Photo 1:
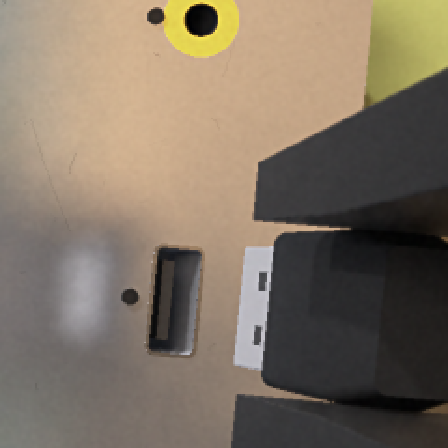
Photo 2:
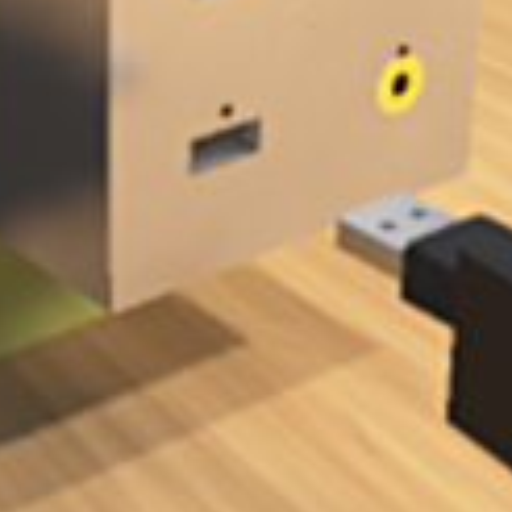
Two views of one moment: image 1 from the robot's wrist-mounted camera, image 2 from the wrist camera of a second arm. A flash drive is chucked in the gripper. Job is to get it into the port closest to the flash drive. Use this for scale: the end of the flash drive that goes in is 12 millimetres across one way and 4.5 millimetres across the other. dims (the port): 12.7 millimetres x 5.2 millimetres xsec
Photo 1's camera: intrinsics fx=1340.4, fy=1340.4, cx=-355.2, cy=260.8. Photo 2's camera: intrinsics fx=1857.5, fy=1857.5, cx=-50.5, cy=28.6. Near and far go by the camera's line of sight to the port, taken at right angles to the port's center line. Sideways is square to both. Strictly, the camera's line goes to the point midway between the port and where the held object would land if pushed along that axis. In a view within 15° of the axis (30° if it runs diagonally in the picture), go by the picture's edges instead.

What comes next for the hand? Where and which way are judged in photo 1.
It's lined up and straight, so guide it straight in.
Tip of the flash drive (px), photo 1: (261, 308)
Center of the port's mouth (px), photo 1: (174, 301)
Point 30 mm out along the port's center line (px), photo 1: (273, 310)
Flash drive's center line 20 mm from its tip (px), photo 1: (351, 316)
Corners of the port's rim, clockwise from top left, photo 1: (157, 246), (201, 250), (192, 355), (148, 351)
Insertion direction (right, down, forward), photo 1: [0.07, 0.00, 1.00]
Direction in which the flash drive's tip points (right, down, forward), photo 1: [0.07, 0.00, 1.00]
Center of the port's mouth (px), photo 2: (225, 145)
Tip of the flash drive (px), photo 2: (369, 218)
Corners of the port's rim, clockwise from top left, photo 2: (190, 141), (260, 117), (259, 150), (190, 175)
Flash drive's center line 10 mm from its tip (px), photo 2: (427, 249)
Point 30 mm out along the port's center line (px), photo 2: (382, 227)
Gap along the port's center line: 27.6 mm
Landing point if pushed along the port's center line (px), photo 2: (225, 144)
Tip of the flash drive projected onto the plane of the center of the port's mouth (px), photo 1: (172, 300)
